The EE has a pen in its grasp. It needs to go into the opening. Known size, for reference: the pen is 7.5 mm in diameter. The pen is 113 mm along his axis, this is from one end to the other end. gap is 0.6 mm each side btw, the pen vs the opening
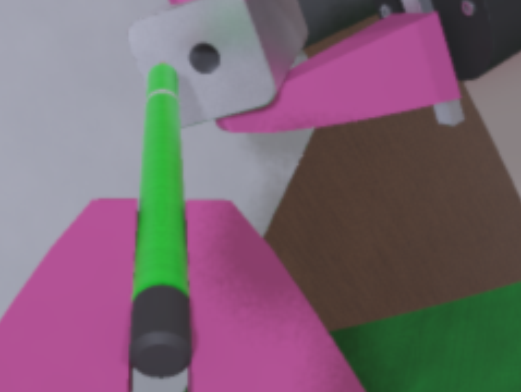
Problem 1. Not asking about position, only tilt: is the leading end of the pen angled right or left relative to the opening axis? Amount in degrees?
19° left
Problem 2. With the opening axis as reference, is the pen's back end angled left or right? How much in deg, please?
19° right
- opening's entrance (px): (204, 58)
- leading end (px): (162, 61)
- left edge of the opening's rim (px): (188, 56)
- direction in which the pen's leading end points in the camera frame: [0.00, -0.33, 0.94]
